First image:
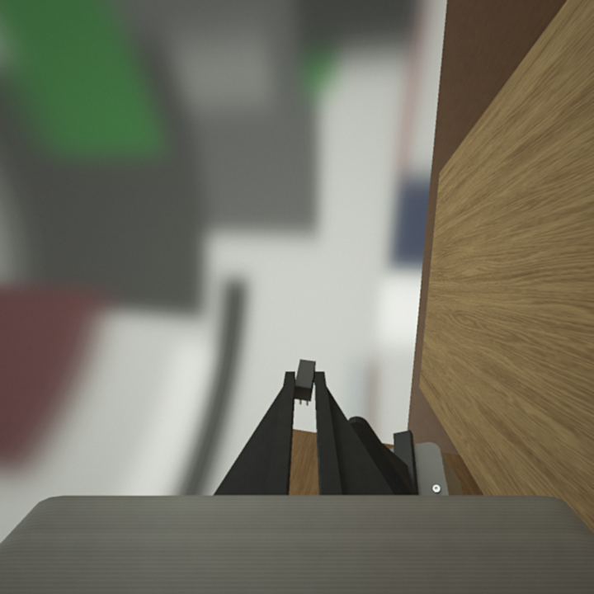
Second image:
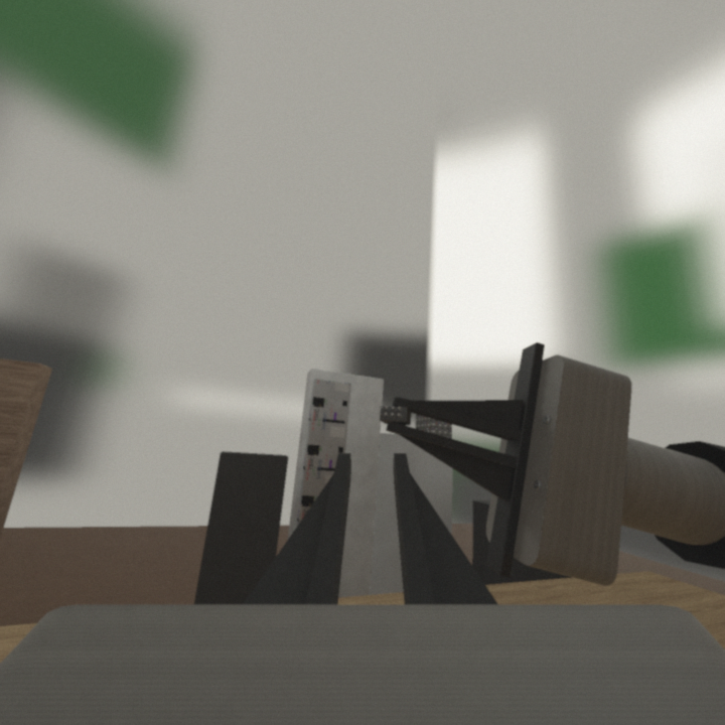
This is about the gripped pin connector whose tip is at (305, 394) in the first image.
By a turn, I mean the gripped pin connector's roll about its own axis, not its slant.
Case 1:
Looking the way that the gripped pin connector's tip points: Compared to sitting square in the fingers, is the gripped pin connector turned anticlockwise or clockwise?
Clockwise
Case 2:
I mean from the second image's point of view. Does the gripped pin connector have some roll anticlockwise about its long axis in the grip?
Yes
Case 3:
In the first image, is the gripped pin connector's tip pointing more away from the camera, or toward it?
Away
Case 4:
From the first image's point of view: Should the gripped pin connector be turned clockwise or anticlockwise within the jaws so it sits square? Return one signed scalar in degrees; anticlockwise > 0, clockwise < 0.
9
